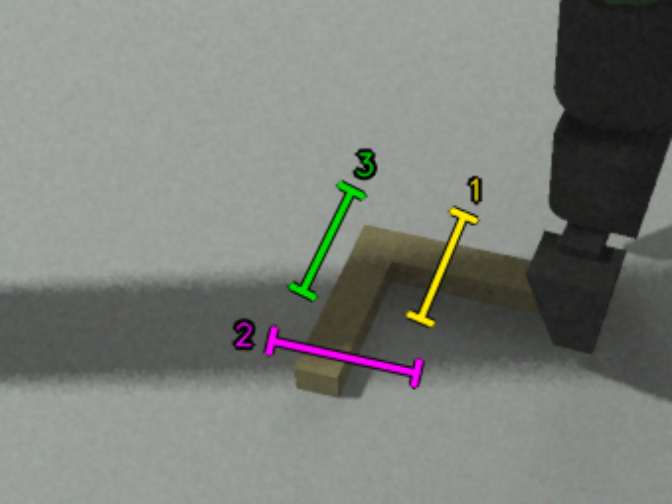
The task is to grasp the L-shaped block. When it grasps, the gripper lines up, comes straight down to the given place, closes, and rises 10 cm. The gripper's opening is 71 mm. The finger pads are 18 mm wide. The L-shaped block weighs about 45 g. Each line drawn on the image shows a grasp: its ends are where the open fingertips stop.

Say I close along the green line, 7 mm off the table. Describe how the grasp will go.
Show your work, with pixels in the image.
Open fingertips: (302, 291) and (351, 190)
Way in: clear.
Between the pads: nothing. They close 6 mm to the side of it.
Answer: The fingers miss it, and close on air.
